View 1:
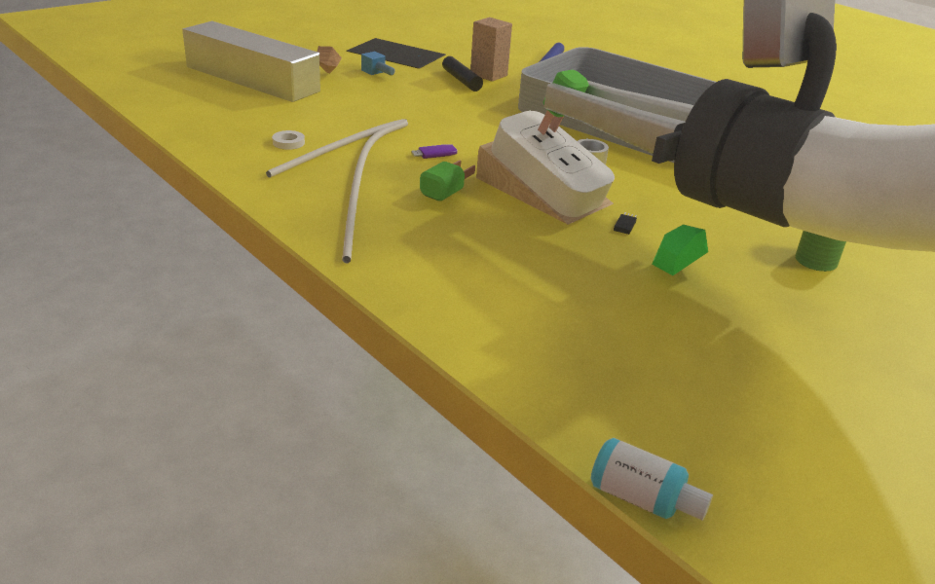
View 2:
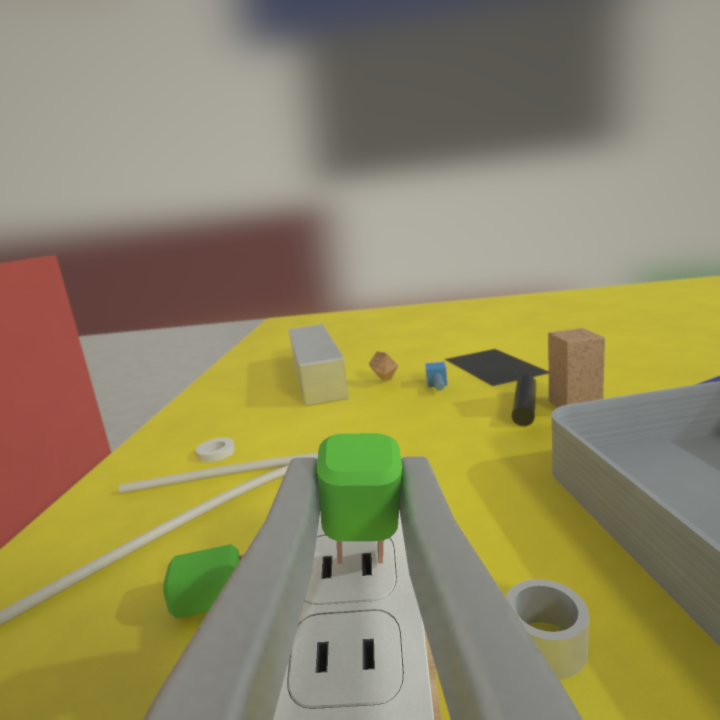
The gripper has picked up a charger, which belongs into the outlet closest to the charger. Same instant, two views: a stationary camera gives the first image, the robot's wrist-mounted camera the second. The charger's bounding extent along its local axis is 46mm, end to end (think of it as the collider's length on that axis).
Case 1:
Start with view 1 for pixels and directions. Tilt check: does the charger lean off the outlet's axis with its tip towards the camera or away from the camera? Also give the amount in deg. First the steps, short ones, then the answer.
If it were straight, the charger would be seen about 58° from end-on
It's seen about 63° from end-on
Its back end leans 63 - 58 = 5° away from the camera, so its tip points towards the camera
Final answer: 5° towards
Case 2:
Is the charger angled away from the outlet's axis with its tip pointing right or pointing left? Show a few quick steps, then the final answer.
Tip at [546, 131]
30 mm back along its center line: [564, 96]
If it were straight, that would be at [560, 96]
The difference has a component of 3.5 px right
At about 1.45 px/mm, that's 3.5 / 1.45 = 2.4 mm
Its back end leans asin(2.4 / 30) = 5° that way, so its tip points left
Final answer: left
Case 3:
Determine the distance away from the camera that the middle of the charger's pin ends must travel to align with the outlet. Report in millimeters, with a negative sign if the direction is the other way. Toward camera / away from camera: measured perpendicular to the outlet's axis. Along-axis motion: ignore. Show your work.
View 1: tip at [546, 131], outlet at [543, 136]
View 2: tip at [360, 555], outlet at [346, 565]
Let g be the gap along the axis, d the offset away from view 1's camera, and s the offset to the right in view 1
s ≈ 0.7 mm
In view 1 it looks 4.3 mm out along the axis: 0.85 g + 0.53 d = 4.3
In view 2 it looks 4.8 mm across the axis (right is positive): 0.94 d + 0.35 s = 4.8
Solving: g = 2.0 mm, d = 4.8 mm
Final answer: -4.8
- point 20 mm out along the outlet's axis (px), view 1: [552, 113]
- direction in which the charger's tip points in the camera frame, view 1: [-0.35, 0.69, 0.63]
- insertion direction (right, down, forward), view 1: [-0.26, 0.68, 0.69]
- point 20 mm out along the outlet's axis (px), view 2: [338, 524]
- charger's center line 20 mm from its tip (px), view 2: [359, 514]
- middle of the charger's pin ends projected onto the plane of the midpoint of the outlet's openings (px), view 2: [360, 559]
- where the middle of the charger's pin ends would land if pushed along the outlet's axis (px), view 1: [545, 133]
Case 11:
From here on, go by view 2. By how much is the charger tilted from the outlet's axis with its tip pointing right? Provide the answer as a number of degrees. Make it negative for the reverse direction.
-6
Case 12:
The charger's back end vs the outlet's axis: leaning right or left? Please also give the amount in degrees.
6° right
